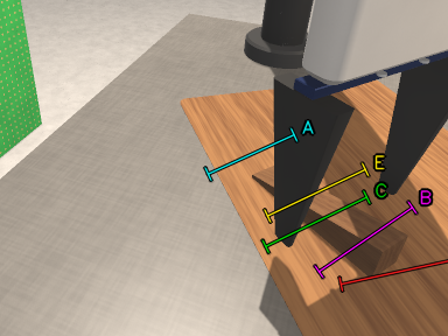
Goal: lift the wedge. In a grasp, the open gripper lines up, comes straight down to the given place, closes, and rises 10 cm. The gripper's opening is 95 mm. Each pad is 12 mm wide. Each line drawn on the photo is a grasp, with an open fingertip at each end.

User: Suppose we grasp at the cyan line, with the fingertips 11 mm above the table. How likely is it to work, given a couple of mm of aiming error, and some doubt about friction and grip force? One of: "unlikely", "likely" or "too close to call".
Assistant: unlikely
